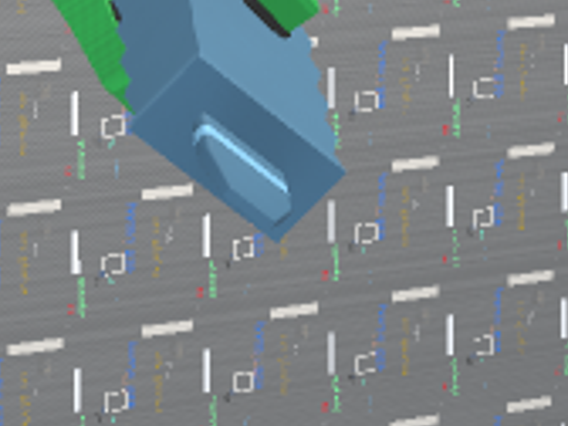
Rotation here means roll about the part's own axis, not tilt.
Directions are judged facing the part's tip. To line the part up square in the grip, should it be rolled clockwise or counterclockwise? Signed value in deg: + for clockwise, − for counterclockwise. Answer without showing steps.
+13.4
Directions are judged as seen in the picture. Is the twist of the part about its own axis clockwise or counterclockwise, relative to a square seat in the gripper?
Counterclockwise
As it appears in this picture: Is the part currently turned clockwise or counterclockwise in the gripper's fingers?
Counterclockwise
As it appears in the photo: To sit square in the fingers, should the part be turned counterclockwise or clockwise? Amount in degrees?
13.4° clockwise
